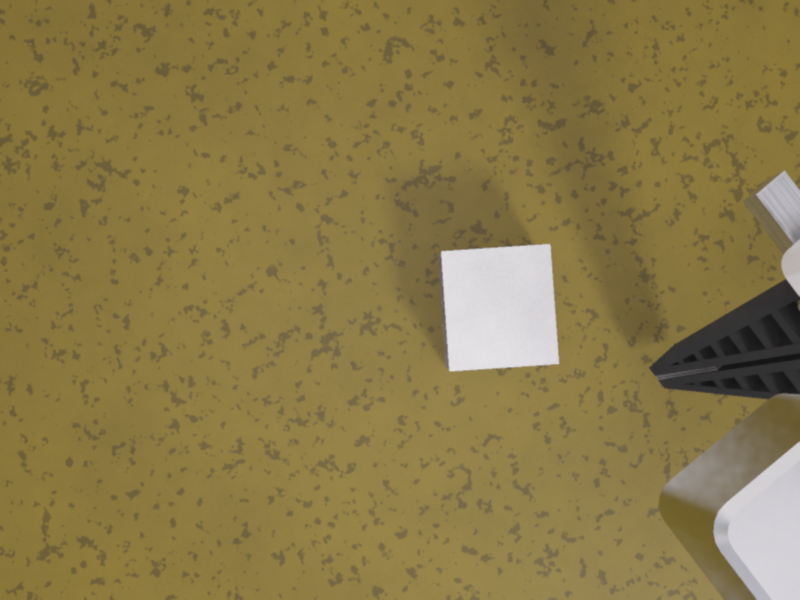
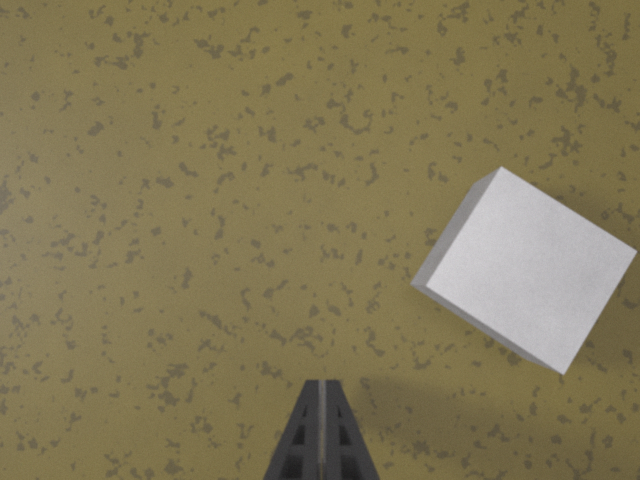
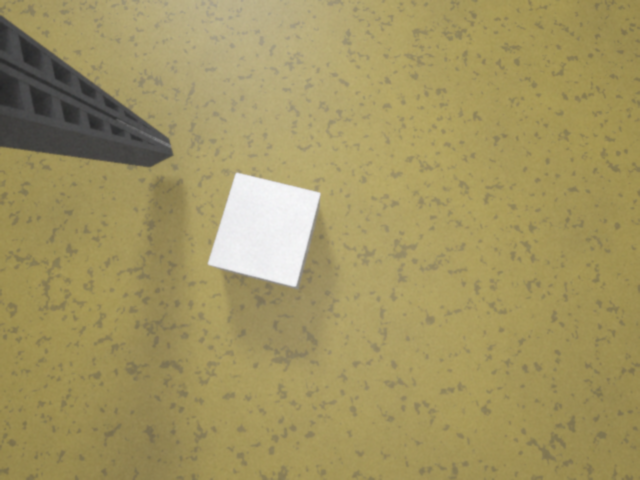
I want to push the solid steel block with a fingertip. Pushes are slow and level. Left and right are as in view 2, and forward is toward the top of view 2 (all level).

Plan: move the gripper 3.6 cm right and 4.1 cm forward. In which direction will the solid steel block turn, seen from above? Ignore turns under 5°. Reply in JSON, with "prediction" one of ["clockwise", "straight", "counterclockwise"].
{"prediction": "clockwise"}

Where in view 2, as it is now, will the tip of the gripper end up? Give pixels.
[438, 265]

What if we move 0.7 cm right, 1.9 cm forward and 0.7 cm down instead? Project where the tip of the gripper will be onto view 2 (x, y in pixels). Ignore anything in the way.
[345, 334]

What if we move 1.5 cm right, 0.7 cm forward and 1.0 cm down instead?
[367, 371]

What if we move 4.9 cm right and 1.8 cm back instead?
[487, 464]
